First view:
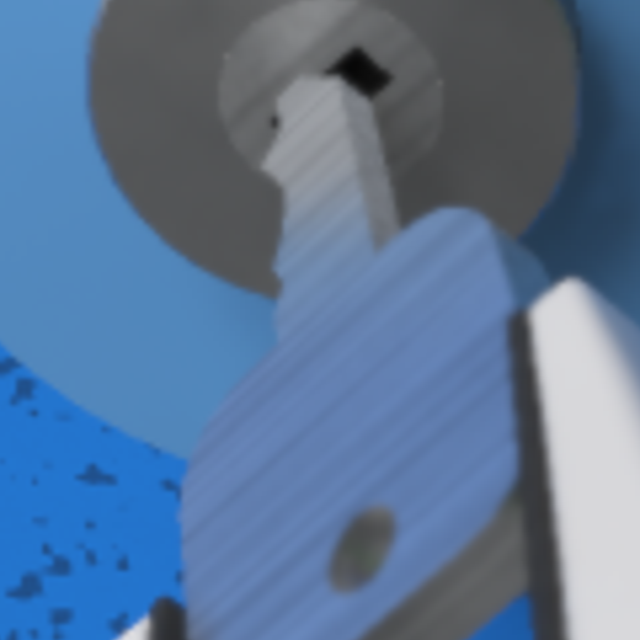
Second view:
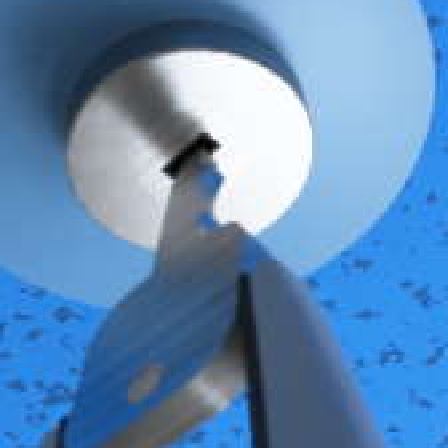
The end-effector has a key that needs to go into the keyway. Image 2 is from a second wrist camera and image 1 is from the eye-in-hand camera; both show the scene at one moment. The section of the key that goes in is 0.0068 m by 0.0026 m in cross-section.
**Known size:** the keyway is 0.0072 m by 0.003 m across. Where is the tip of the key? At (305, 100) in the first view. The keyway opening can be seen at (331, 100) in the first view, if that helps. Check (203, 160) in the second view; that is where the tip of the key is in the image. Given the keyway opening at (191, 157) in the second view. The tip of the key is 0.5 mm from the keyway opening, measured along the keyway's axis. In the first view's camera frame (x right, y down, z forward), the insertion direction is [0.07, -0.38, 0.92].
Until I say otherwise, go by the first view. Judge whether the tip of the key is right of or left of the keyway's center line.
Left
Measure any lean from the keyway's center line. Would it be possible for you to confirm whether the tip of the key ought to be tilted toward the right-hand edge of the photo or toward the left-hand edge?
It ought to be tilted toward the right-hand edge.
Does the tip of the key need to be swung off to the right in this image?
Yes.
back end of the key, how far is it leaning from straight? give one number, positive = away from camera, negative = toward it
+2°
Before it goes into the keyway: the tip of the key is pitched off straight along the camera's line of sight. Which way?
Toward the lens
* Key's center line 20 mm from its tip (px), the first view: (346, 319)
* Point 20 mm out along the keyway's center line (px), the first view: (295, 296)
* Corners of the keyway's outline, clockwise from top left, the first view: (268, 121), (356, 43), (394, 78), (306, 155)
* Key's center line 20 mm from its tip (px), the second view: (183, 270)
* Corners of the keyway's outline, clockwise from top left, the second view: (159, 169), (204, 130), (223, 145), (178, 184)
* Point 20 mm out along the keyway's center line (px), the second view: (208, 277)
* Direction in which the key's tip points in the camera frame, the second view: [0.12, -0.44, 0.89]
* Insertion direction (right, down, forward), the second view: [-0.07, -0.50, 0.86]
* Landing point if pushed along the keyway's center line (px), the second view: (203, 158)
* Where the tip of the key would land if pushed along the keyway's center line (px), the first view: (306, 96)
